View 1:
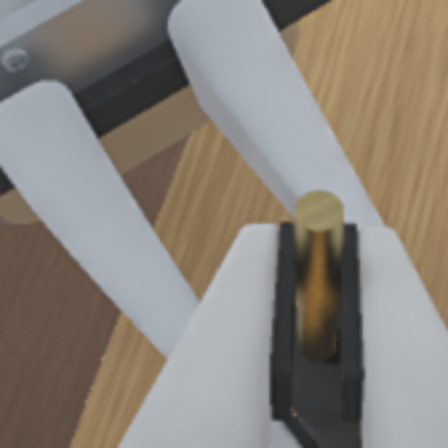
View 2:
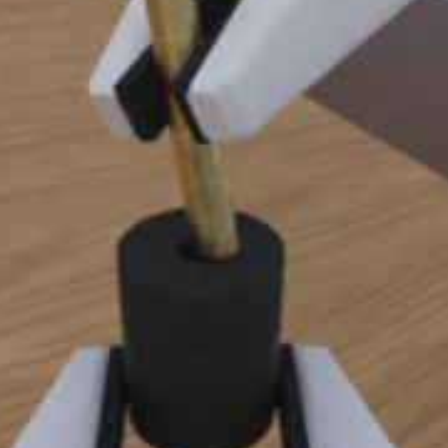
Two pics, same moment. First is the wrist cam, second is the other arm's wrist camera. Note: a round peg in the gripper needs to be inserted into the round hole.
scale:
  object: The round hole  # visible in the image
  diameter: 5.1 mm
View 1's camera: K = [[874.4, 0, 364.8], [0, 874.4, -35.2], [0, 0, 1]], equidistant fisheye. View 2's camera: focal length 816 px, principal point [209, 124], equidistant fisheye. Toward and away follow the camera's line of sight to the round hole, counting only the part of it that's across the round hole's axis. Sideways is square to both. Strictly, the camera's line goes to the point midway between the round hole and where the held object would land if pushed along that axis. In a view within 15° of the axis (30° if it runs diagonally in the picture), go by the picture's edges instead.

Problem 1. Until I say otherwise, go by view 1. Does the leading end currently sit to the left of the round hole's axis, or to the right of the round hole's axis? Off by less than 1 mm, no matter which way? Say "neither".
left
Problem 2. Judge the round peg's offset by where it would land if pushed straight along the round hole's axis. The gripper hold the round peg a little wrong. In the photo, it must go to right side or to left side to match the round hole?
Right side
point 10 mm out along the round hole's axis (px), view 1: [318, 309]
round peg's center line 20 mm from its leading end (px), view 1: [318, 267]
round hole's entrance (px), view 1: [334, 345]
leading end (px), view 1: [317, 345]
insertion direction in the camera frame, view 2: [0.00, 0.92, 0.40]
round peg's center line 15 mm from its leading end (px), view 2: [191, 114]
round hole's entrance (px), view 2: [200, 248]
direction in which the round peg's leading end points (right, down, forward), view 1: [-0.05, 0.77, 0.64]
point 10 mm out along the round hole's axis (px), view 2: [200, 165]
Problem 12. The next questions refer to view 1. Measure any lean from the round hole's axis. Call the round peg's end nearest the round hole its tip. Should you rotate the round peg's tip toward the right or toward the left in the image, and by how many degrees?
Toward the right, 11°
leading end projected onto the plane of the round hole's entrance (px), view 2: [217, 253]
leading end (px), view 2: [217, 248]
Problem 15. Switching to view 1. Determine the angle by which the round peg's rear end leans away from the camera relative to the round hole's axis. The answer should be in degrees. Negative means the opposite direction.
-6
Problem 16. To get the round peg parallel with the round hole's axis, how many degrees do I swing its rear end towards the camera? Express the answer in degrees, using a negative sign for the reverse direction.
-6
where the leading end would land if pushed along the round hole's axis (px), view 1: [318, 347]
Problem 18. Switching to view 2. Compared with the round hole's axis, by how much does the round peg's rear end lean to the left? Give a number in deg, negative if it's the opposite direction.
+10
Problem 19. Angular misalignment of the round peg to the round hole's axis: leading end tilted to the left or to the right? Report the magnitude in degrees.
right, 10 degrees
